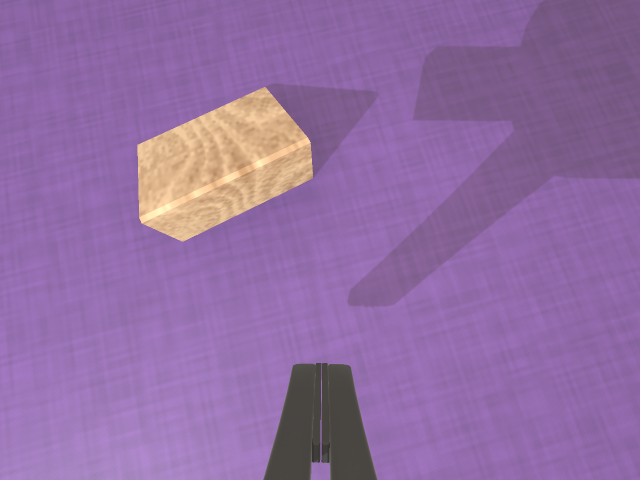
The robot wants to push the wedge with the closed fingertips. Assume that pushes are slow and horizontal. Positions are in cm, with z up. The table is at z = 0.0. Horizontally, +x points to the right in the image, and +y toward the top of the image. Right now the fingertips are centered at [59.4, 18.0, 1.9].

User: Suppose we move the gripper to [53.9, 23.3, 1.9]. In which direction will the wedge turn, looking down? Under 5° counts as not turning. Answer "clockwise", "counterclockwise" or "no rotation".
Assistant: clockwise
